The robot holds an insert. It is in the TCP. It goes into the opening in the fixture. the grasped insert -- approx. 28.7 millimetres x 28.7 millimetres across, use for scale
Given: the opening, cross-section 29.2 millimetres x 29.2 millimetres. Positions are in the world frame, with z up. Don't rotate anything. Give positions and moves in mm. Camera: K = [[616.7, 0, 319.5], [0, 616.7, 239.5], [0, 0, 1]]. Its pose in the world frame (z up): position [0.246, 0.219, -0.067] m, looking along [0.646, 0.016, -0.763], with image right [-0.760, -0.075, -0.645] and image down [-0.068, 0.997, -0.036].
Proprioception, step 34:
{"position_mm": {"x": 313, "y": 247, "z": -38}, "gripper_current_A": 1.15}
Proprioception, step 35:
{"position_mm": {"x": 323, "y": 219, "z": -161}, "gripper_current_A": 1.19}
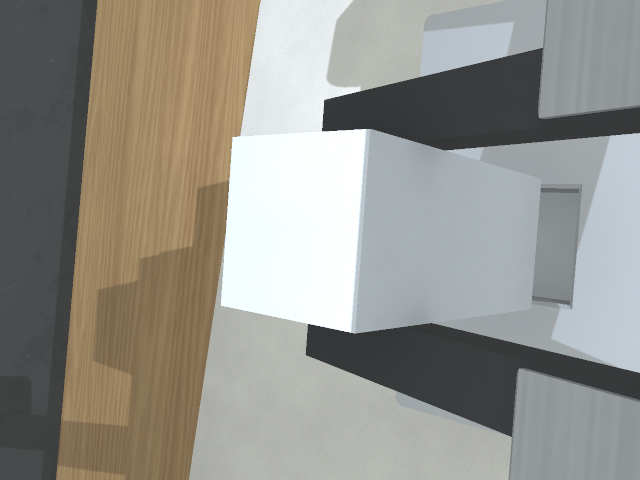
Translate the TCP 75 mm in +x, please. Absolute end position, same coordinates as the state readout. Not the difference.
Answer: {"x": 398, "y": 219, "z": -161}
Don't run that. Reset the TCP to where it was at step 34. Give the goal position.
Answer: {"x": 313, "y": 247, "z": -38}
